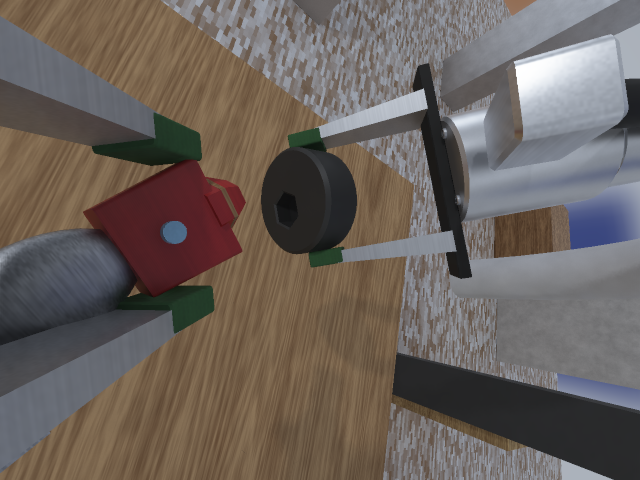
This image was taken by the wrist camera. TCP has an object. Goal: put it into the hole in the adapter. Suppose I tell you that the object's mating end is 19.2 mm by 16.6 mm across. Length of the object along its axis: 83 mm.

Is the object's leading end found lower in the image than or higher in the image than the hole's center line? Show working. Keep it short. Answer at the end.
Tip at (234, 196), hole at (285, 210)
Gap along the axis ≈ 49.8 mm
Pushed straight in, it lands at (328, 198)
Its miss has a component of 11.8 px toward the top of the picture
Scale that way ≈ 1.93 px/mm
Offset = 11.8 / 1.93 = 6.1 mm
Final answer: Higher
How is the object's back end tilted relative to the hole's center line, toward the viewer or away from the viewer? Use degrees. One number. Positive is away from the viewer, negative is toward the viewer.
-5
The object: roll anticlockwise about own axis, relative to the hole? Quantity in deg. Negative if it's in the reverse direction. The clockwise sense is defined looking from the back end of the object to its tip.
-10
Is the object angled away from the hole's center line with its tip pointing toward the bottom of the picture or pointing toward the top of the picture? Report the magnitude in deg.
25 degrees up
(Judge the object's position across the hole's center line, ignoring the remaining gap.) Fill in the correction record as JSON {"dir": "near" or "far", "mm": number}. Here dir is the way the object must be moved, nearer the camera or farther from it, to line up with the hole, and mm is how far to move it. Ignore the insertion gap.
{"dir": "far", "mm": 33.2}
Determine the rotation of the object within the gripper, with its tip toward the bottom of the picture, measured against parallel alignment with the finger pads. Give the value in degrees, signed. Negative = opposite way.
-25
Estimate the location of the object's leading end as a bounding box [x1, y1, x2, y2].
[222, 180, 245, 210]
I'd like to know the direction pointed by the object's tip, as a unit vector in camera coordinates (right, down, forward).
[0.57, -0.50, 0.65]
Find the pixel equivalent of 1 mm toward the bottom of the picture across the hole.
1.8
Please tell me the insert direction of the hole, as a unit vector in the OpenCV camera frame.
[0.70, -0.09, 0.71]
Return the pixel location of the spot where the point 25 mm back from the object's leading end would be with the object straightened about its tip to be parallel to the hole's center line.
(155, 194)
